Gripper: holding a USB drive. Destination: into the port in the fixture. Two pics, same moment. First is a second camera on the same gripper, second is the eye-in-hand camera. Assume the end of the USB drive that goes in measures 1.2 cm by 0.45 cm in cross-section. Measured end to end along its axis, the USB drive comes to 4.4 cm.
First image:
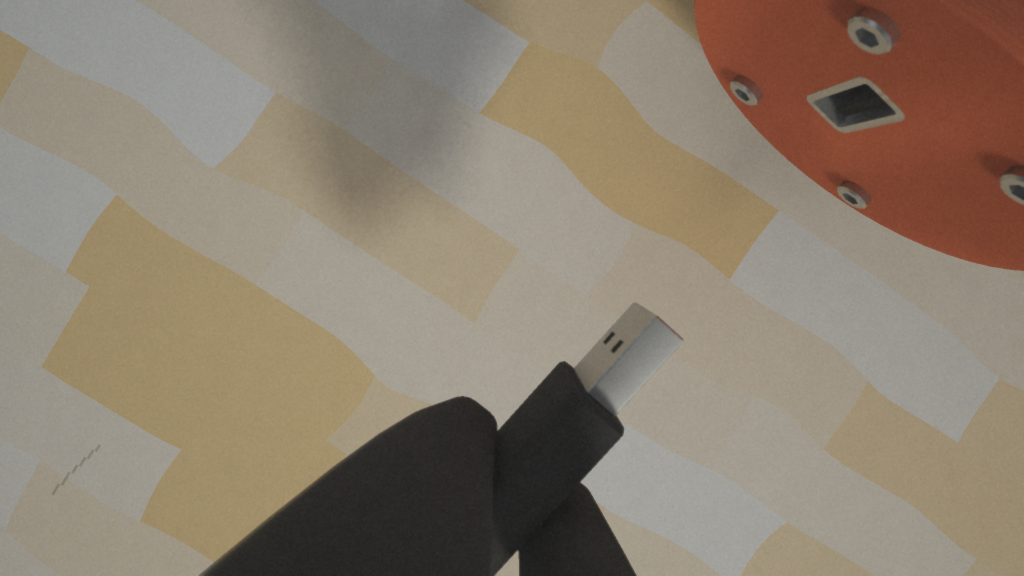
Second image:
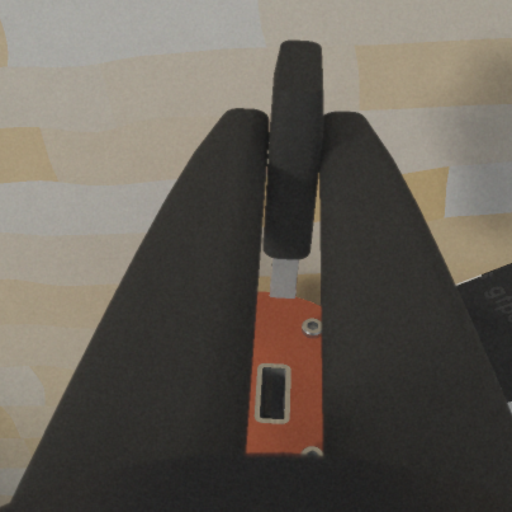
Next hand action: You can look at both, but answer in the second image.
It's lined up and straight, so slide it straight in.
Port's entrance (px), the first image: (851, 106)
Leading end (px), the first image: (658, 319)
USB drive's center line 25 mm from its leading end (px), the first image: (521, 469)
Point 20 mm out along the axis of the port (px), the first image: (736, 233)
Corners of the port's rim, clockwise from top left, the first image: (812, 101), (866, 82), (898, 113), (839, 127)
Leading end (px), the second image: (283, 274)
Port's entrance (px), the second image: (273, 392)
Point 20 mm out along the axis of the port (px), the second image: (278, 326)
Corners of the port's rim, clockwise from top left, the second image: (262, 367), (286, 368), (284, 419), (259, 418)
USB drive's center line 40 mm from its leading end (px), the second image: (298, 85)
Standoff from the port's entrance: 33.9 mm
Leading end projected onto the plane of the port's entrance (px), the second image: (273, 392)
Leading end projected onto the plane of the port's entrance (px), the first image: (851, 106)
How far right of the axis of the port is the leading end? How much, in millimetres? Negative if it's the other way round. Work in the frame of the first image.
0.0
